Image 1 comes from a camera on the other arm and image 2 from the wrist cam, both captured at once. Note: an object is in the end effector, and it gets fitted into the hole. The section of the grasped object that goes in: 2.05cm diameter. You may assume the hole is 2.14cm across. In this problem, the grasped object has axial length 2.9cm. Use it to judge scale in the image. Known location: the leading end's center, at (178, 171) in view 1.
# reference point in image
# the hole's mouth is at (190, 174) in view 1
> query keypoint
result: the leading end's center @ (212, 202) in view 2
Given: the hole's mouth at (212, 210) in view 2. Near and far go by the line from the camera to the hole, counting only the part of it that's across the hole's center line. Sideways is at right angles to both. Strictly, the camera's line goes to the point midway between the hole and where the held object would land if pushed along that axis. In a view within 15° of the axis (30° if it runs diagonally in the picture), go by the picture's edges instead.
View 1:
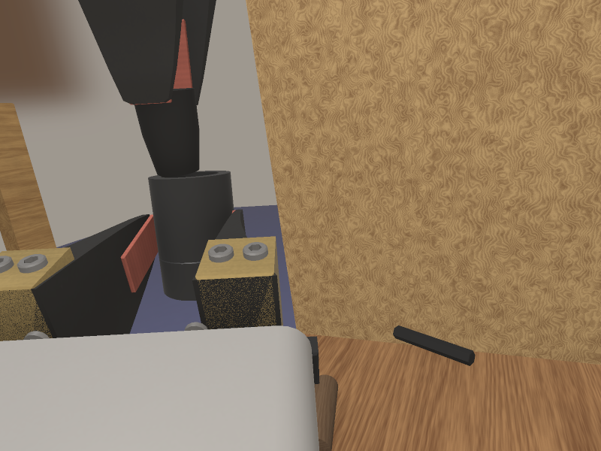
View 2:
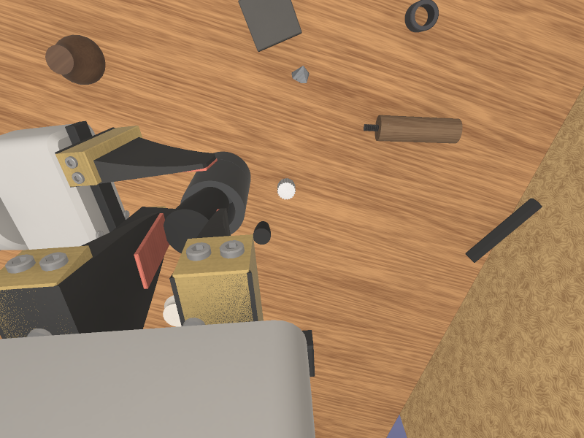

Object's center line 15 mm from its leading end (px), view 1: (171, 131)
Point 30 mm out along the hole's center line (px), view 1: (180, 92)
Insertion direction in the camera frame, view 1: [0.05, 0.97, 0.22]
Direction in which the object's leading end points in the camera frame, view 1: [0.06, 0.92, 0.38]
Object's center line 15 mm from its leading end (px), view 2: (201, 217)
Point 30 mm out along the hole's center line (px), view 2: (201, 243)
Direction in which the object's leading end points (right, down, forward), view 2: [0.13, -0.46, 0.88]
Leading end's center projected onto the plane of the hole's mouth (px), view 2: (213, 201)
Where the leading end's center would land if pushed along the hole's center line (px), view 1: (179, 174)

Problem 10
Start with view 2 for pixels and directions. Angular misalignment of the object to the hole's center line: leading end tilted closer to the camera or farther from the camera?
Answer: Closer

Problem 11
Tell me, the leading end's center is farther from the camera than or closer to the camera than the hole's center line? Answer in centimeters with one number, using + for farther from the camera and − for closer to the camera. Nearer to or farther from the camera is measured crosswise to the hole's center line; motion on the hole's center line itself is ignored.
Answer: -0.48

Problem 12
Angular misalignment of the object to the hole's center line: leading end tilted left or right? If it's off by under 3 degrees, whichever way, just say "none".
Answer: Right

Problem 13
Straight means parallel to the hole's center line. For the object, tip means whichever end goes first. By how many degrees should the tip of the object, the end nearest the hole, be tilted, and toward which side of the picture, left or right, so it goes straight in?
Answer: 8° to the left

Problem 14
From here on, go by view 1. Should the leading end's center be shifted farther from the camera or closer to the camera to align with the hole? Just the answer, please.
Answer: Closer

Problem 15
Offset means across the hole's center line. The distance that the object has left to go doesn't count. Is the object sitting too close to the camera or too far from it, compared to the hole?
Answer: Too far

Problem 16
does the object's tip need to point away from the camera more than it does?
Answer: no
